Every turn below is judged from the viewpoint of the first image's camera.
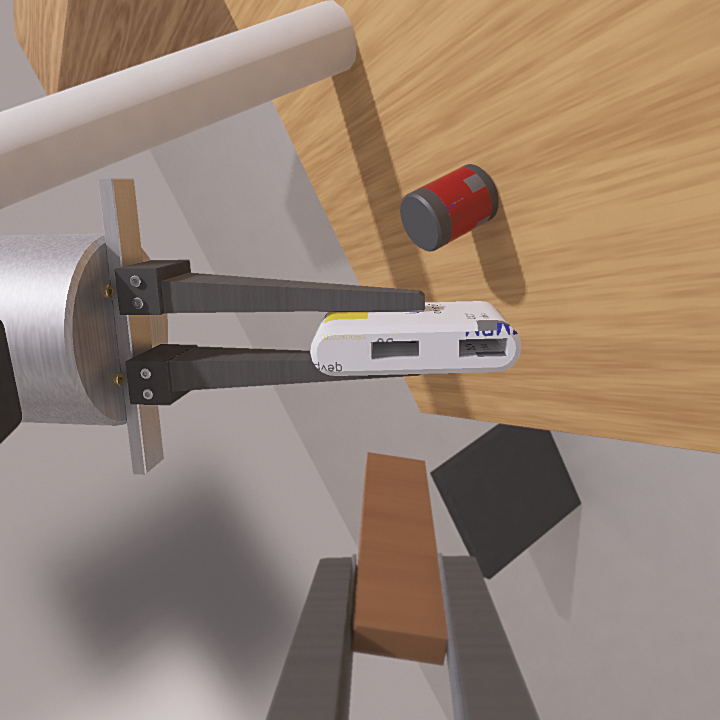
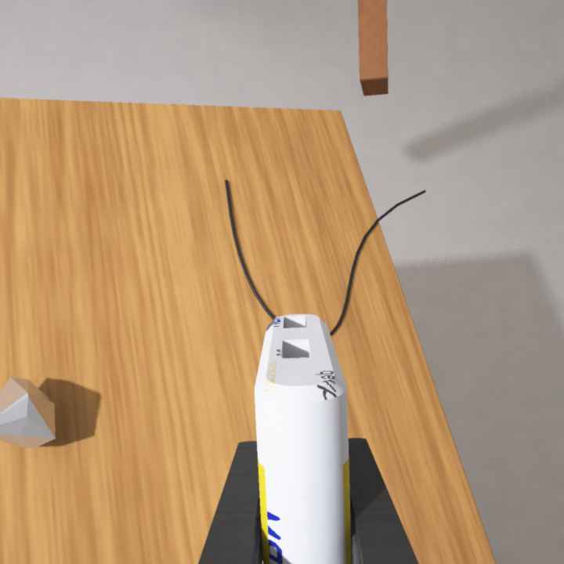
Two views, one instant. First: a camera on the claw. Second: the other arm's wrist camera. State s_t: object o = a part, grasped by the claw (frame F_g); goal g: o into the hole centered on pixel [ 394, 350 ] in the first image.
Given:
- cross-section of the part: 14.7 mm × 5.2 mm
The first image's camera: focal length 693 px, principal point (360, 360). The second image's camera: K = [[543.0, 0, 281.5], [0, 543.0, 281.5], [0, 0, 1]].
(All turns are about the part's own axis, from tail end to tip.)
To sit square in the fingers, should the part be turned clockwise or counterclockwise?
counterclockwise
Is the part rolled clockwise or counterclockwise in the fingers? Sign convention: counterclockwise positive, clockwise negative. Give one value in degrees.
-10
